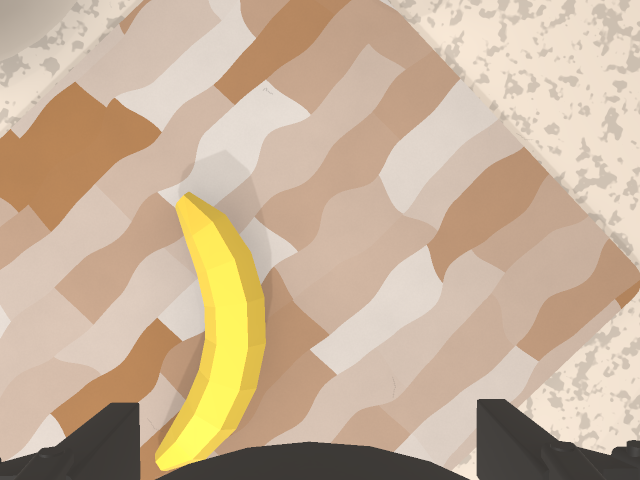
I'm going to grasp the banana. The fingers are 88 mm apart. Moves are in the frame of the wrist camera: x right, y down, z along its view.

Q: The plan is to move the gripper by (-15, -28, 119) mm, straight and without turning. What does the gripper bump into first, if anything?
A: Nothing

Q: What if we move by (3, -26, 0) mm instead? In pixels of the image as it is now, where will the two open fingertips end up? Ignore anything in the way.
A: (151, 342) and (487, 339)

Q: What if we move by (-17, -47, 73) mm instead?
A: (152, 255) and (384, 254)

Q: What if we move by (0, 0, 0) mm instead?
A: (139, 441) and (476, 438)

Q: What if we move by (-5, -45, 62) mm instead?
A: (176, 261) and (419, 260)

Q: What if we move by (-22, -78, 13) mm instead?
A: (75, 149) and (387, 149)
